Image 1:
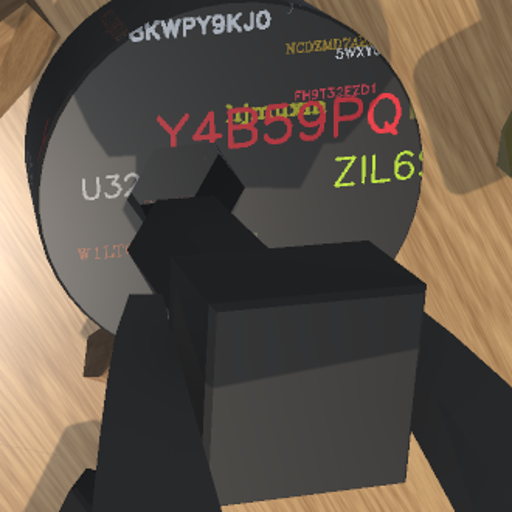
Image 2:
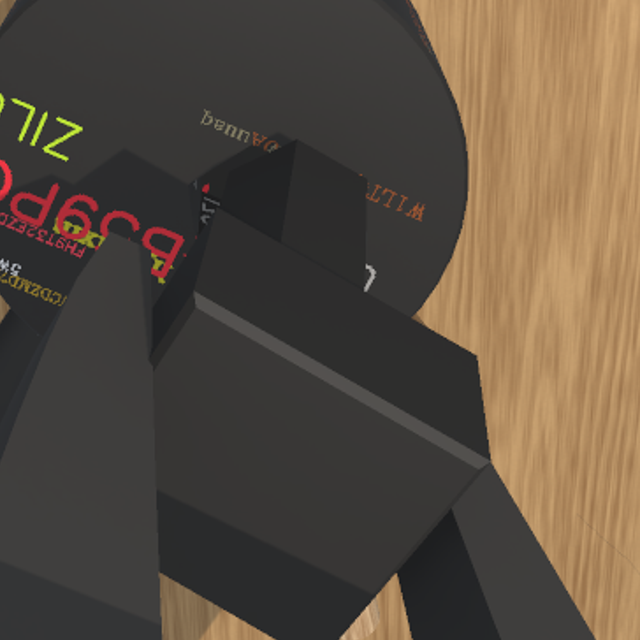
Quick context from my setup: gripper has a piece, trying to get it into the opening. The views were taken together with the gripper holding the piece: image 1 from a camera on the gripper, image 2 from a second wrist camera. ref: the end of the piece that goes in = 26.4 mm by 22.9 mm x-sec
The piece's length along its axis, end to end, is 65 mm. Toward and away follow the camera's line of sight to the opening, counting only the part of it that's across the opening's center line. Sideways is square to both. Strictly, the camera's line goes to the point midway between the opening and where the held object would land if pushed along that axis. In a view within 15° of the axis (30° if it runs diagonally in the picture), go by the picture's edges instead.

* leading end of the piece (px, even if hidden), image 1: [181, 243]
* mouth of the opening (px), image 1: [186, 193]
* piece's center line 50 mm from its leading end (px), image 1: [275, 354]
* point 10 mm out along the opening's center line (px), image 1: [196, 211]
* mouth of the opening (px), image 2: [259, 214]
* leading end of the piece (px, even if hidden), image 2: [297, 206]
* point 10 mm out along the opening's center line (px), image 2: [259, 244]
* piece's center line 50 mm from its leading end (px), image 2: [270, 403]
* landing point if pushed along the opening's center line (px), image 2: [296, 183]
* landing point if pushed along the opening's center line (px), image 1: [173, 228]
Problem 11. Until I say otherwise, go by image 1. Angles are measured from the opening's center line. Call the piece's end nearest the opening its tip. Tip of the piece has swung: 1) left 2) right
1
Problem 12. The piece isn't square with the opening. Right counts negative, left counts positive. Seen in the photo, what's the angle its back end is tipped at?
-6.4°
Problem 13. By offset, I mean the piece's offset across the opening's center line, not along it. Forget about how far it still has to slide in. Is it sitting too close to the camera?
No
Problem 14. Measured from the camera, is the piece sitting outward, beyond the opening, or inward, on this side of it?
Outward
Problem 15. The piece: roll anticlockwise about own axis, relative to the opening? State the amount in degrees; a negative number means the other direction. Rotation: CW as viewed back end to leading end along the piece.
-4.4
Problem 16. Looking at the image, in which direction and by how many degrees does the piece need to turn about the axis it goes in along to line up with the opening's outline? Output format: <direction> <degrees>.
counterclockwise 4.4
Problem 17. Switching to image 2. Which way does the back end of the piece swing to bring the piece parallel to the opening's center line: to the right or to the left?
right
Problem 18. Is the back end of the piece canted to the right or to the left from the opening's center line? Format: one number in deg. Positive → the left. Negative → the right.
6.4
